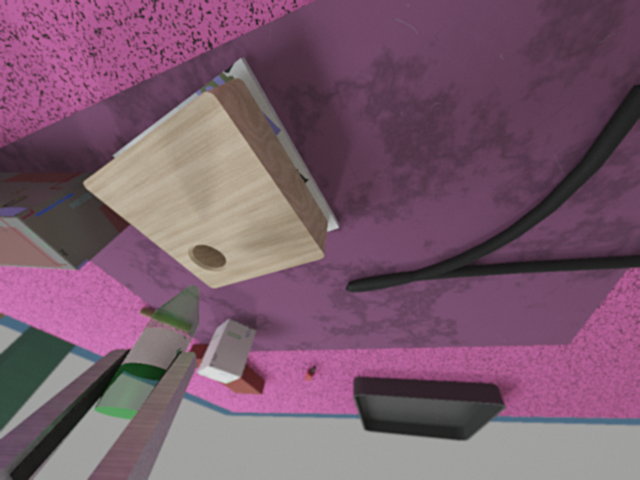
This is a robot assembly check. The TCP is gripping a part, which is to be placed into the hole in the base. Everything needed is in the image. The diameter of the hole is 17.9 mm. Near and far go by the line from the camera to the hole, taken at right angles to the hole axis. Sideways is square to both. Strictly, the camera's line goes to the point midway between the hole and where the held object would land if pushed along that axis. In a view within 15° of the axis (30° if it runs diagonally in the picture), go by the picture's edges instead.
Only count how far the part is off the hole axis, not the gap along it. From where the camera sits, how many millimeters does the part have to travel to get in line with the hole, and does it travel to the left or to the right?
1.6 mm, to the left

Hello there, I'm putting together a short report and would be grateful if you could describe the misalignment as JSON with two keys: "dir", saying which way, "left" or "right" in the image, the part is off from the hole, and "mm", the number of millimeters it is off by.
{"dir": "right", "mm": 1.6}

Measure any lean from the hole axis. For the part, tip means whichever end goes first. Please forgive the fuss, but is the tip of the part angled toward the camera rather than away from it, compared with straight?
No

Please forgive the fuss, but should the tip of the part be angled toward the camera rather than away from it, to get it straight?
Yes

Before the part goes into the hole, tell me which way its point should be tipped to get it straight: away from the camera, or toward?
Toward

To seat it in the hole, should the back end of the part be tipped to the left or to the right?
left
